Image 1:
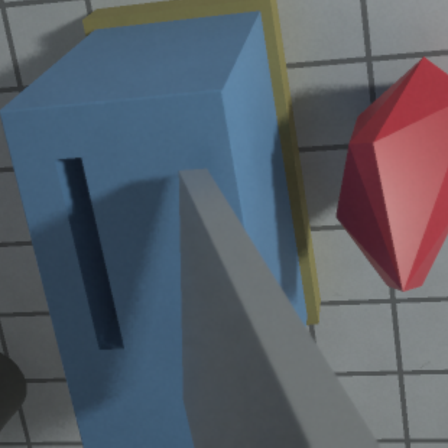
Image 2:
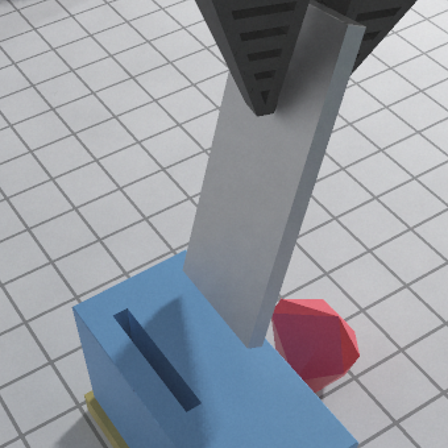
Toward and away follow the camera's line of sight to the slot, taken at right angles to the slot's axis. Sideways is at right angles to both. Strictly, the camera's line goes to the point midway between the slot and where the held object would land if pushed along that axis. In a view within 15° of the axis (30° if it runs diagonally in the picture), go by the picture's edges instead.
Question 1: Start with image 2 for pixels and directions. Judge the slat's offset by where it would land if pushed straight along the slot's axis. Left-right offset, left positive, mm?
-21.0 mm

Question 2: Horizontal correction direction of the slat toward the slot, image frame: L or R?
L

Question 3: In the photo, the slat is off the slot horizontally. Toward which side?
The right side

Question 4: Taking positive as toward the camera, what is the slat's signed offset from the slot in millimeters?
-11.3 mm

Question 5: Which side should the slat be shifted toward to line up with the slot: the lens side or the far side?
the lens side

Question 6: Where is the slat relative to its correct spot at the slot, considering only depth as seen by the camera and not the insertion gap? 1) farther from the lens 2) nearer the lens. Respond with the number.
1

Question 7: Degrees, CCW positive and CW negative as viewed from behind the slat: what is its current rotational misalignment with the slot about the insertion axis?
-9°

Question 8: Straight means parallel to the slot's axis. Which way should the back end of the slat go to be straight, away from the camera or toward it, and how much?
Toward the camera, 19 degrees.

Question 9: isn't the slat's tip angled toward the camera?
yes

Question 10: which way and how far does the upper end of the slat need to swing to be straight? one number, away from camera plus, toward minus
-19°

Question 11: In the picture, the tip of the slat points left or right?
left

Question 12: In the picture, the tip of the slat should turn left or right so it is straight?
right

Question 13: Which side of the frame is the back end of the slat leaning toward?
Right
